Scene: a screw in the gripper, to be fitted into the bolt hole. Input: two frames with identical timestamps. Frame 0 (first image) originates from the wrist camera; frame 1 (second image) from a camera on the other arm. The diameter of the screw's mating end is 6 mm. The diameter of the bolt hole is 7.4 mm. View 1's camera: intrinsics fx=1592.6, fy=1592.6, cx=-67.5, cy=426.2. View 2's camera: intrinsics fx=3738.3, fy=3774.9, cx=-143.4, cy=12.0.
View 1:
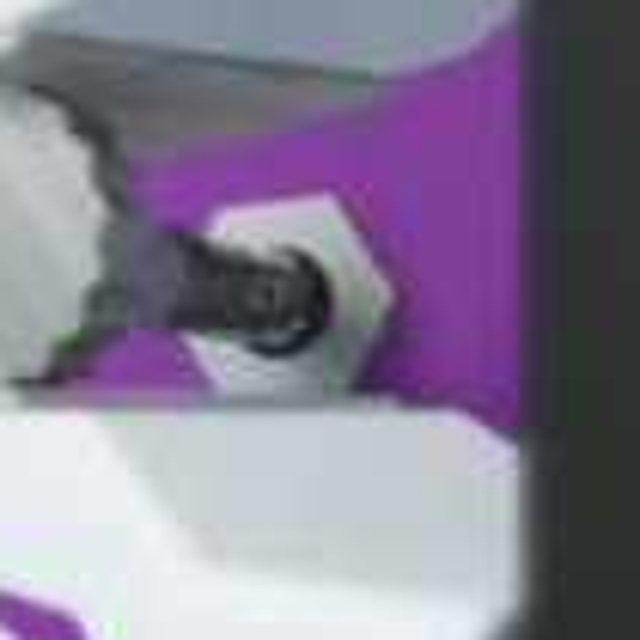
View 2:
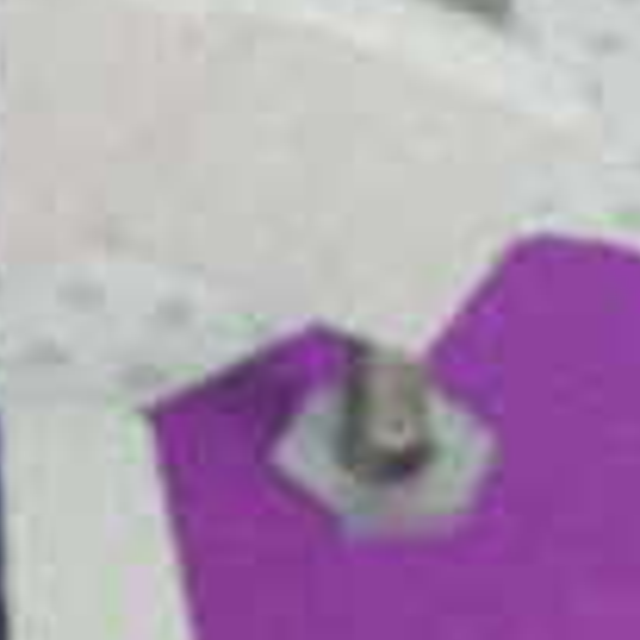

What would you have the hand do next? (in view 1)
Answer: It's lined up and straight, so slide it straight in.
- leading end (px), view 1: (267, 300)
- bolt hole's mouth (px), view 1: (278, 303)
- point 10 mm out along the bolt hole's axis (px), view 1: (221, 292)
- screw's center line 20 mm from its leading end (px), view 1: (134, 273)
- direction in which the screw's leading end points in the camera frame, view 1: [0.53, 0.00, 0.85]
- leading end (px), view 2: (382, 421)
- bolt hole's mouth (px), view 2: (383, 448)
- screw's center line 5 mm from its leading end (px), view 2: (385, 364)
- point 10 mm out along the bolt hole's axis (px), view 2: (387, 332)
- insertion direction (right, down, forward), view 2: [0.06, 0.83, 0.56]
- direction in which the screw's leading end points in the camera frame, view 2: [0.05, 0.83, 0.56]
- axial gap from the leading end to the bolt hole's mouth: 2 mm
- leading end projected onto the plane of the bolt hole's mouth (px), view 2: (382, 449)
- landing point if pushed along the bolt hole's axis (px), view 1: (280, 302)
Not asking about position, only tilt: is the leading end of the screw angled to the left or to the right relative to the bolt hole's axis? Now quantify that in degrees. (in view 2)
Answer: 0 deg
